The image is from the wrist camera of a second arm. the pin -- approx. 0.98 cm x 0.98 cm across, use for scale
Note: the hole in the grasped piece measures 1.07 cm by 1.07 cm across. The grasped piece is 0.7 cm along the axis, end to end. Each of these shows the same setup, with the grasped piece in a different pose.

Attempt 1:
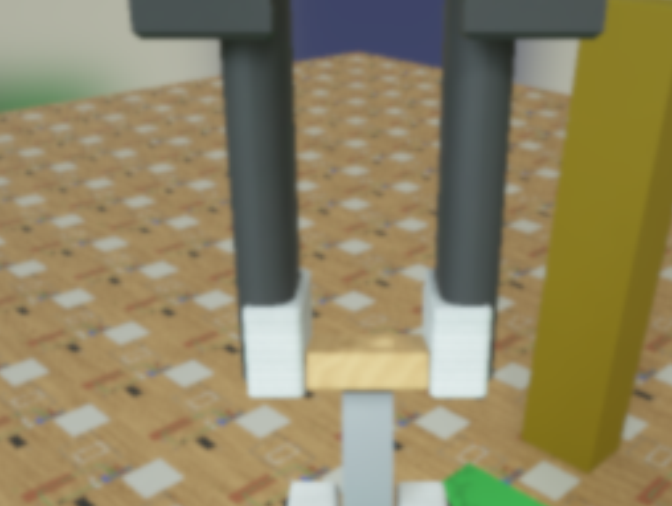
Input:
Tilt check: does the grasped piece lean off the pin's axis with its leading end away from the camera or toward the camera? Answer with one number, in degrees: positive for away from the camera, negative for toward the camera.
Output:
0
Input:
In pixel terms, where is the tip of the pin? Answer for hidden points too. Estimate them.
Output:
x=367, y=387
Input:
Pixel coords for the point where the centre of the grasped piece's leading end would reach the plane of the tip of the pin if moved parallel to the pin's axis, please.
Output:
x=367, y=387

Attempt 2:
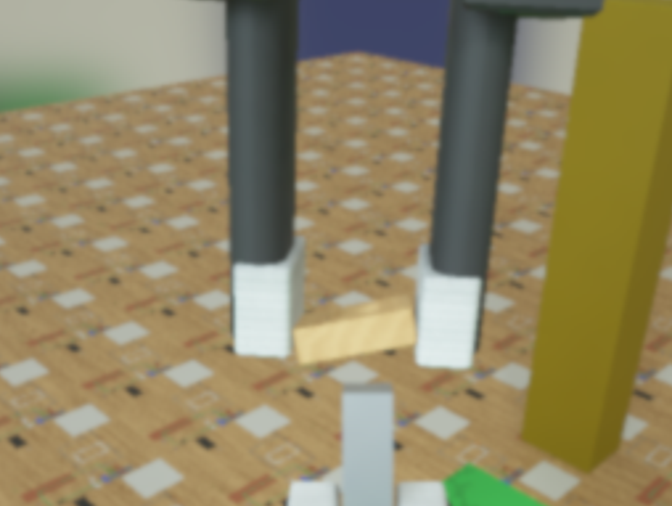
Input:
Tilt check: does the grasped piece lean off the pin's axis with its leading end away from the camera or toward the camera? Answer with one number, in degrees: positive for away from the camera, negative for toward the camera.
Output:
0
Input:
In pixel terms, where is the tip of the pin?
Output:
x=367, y=387
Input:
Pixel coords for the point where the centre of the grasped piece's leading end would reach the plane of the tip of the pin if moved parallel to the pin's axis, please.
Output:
x=360, y=383

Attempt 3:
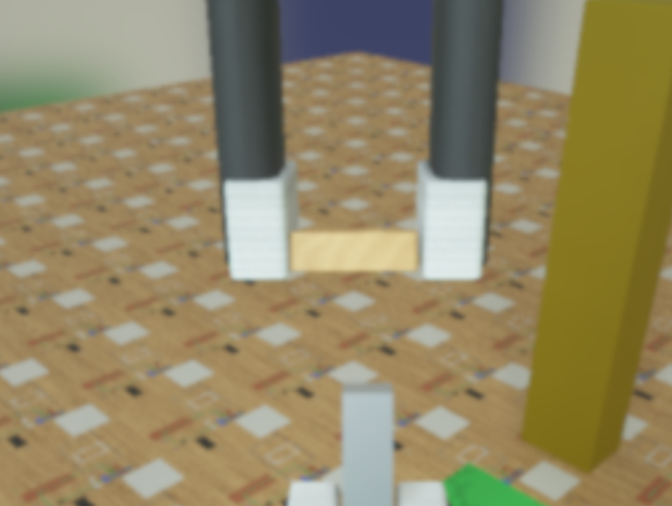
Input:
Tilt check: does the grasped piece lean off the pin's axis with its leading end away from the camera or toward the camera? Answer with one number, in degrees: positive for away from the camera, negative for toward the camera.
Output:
0
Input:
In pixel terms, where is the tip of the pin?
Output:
x=367, y=387
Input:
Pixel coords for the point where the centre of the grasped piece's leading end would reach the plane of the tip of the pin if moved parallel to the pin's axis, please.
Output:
x=357, y=387

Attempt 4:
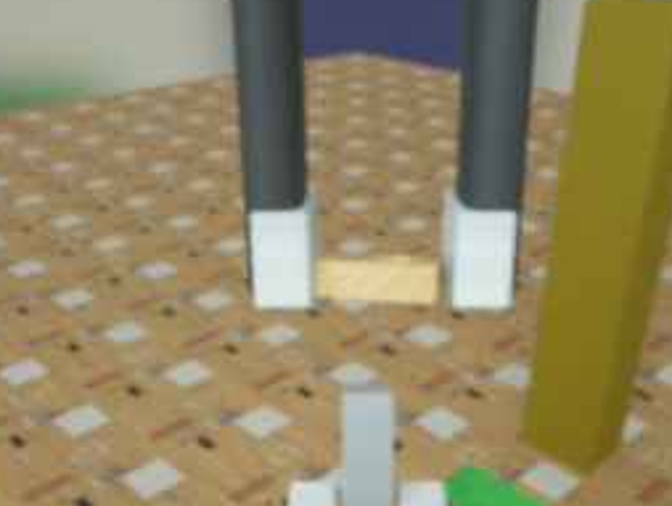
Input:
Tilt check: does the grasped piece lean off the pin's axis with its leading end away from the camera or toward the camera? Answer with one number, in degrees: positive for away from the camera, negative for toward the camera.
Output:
+1
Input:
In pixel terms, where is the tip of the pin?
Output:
x=367, y=387
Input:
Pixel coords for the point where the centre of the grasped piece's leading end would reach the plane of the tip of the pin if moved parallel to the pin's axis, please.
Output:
x=380, y=386

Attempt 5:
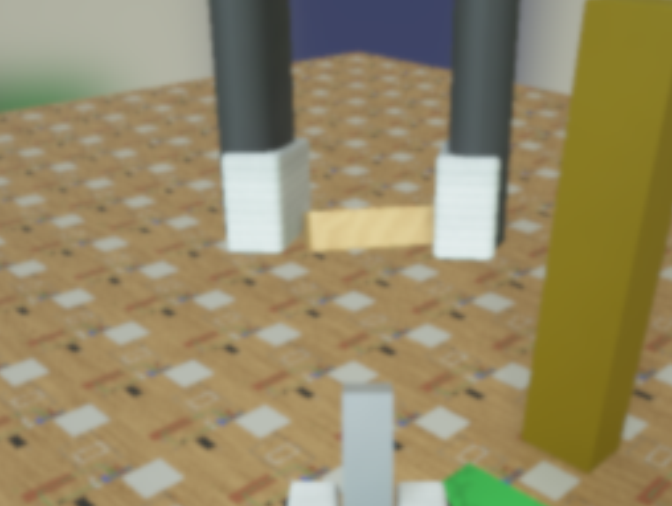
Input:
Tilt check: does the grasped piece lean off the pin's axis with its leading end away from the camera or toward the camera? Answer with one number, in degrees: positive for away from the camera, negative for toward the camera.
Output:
0
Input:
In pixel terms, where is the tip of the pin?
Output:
x=367, y=387
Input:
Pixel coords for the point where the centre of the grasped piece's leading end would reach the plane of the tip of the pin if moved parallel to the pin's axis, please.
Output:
x=367, y=387

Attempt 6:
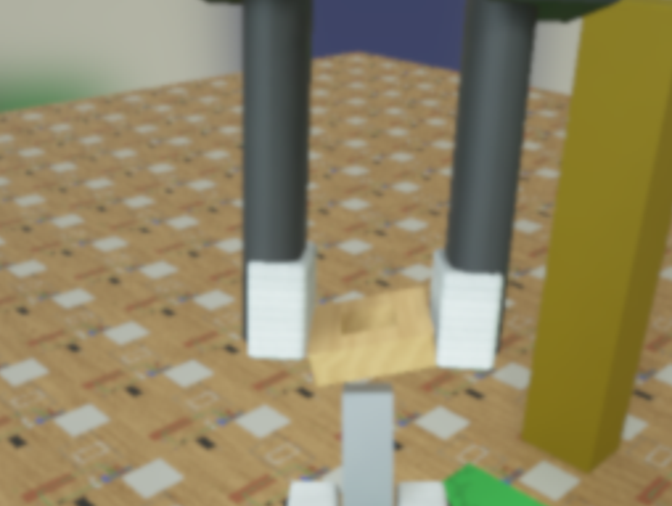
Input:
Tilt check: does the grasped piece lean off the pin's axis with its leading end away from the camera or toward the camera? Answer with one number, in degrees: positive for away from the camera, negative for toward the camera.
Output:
+16
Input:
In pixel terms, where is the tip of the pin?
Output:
x=367, y=387
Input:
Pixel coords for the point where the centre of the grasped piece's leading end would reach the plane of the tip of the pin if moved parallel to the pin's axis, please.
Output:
x=375, y=388

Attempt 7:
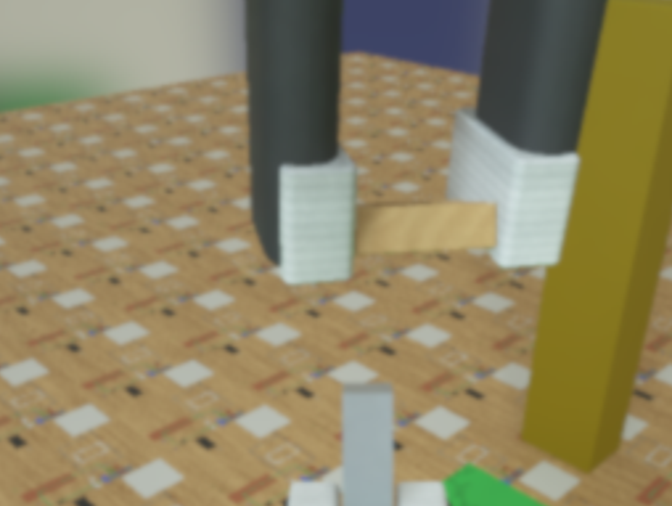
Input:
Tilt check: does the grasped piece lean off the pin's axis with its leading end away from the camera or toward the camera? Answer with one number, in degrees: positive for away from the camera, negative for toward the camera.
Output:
+2
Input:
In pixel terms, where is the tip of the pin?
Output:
x=367, y=387
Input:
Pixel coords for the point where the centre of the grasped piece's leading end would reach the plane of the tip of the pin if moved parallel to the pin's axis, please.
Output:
x=402, y=416

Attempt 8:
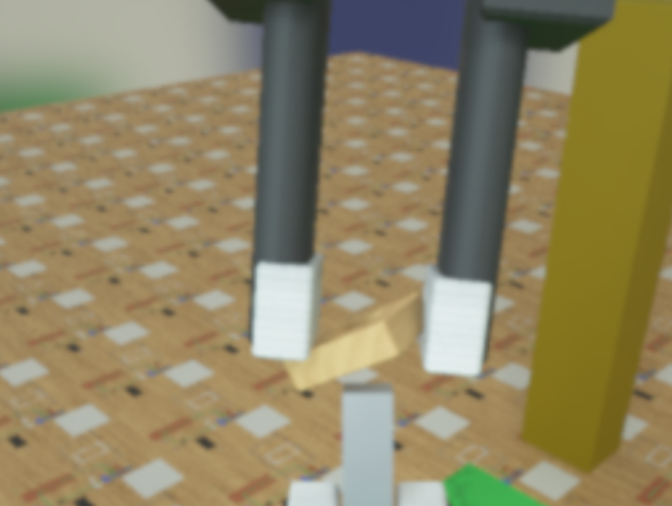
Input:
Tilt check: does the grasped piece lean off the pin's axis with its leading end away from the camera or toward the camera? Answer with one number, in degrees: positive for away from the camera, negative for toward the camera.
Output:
-1
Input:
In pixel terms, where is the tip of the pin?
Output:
x=367, y=387
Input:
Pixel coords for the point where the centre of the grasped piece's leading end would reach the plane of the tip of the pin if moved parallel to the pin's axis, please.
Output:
x=367, y=385
